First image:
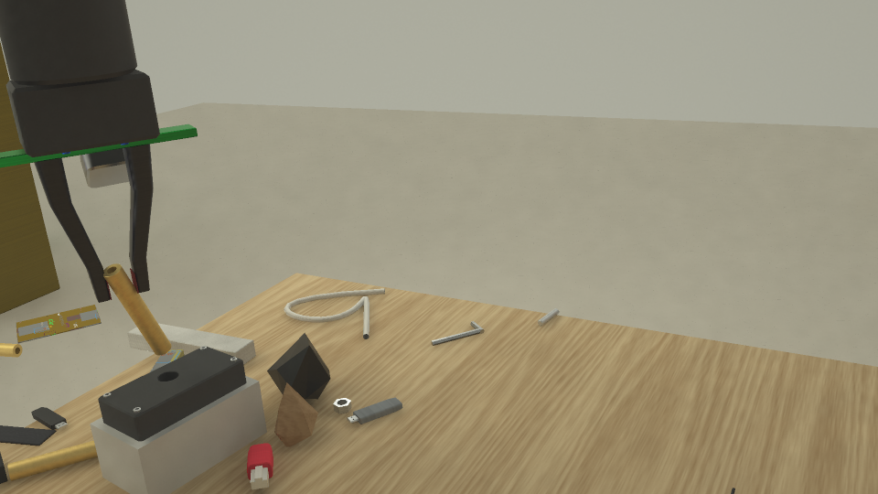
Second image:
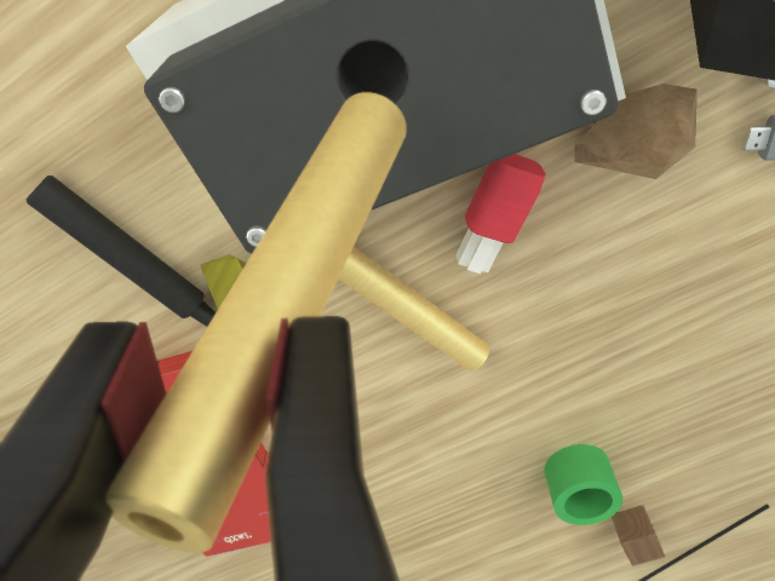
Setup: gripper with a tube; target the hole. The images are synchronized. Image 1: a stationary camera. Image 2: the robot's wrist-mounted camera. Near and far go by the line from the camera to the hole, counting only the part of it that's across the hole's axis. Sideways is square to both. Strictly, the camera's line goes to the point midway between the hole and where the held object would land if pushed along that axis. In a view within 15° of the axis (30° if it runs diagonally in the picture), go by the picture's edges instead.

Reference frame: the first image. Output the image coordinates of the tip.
(162, 348)
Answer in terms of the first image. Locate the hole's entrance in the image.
(168, 376)
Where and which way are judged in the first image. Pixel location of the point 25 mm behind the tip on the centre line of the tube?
(147, 325)
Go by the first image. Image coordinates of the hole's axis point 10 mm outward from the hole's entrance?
(165, 364)
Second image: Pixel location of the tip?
(373, 123)
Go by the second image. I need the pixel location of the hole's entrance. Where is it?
(372, 78)
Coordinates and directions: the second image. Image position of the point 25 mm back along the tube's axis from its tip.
(326, 209)
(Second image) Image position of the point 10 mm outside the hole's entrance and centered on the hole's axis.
(372, 93)
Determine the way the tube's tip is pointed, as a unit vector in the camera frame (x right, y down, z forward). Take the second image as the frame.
[0.29, -0.72, 0.64]
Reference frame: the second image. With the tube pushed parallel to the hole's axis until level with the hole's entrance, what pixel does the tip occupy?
(373, 84)
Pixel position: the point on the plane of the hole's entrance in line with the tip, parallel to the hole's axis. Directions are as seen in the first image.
(168, 376)
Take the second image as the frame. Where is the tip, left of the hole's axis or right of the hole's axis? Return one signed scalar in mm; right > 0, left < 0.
0.0
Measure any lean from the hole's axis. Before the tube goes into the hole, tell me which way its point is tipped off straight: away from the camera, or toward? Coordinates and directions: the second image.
Toward
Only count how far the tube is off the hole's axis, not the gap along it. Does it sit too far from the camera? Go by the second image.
Yes.
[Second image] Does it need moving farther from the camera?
No.
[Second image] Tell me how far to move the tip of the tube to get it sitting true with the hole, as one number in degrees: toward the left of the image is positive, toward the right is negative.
17°
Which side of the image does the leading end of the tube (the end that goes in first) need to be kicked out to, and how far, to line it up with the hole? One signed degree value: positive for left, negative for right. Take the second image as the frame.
17°
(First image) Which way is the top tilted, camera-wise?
Toward the camera.
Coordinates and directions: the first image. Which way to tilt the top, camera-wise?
Away from the camera.
